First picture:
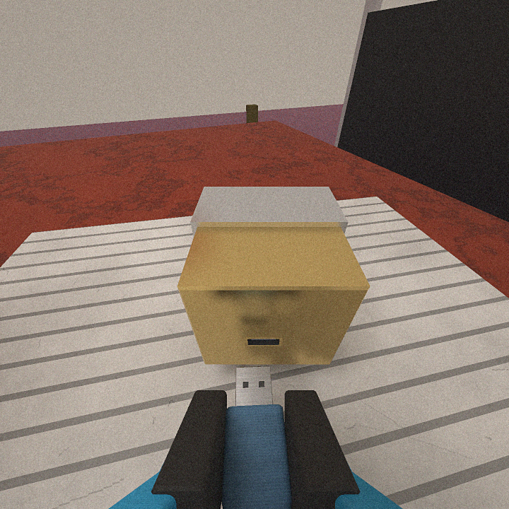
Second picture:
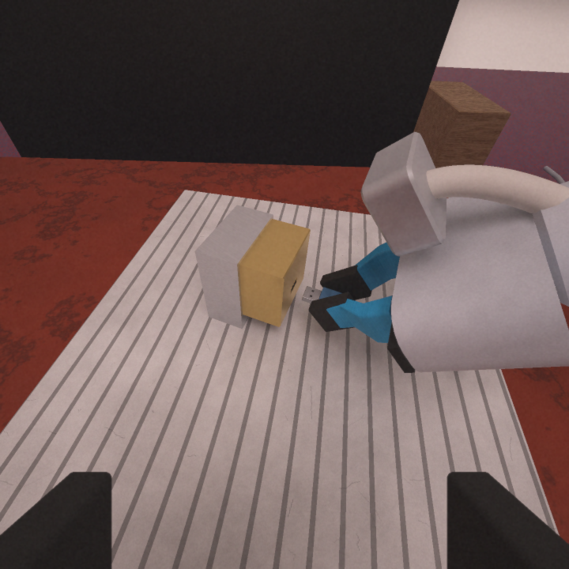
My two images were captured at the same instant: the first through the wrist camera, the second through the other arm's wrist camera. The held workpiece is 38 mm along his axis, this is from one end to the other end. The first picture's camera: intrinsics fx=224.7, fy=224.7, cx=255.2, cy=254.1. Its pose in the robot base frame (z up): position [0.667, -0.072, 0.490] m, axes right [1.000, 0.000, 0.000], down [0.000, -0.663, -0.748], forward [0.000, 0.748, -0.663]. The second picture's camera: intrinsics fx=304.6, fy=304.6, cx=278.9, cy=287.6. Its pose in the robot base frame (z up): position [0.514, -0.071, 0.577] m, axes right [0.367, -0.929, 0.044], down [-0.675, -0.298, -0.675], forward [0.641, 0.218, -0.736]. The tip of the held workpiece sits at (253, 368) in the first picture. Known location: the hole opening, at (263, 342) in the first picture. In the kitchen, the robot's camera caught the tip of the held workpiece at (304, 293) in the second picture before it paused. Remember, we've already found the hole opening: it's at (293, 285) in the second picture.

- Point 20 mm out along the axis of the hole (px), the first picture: (265, 401)
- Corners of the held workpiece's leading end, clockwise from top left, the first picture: (235, 367), (270, 365), (269, 369), (236, 371)
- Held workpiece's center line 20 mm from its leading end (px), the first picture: (255, 440)
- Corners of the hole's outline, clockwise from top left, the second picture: (296, 278), (296, 282), (290, 293), (291, 288)
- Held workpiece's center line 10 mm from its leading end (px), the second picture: (316, 297)
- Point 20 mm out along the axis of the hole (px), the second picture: (318, 293)
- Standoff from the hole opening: 9.8 mm
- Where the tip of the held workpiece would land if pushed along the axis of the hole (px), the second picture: (292, 289)
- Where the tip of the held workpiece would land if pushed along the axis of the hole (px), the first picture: (253, 342)
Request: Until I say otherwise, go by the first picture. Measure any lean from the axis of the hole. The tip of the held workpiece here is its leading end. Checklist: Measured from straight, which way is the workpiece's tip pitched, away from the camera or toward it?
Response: The tip is pitched 4° toward the camera.
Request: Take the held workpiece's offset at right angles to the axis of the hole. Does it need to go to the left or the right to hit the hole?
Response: right
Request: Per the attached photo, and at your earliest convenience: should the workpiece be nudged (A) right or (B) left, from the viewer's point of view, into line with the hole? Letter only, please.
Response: A
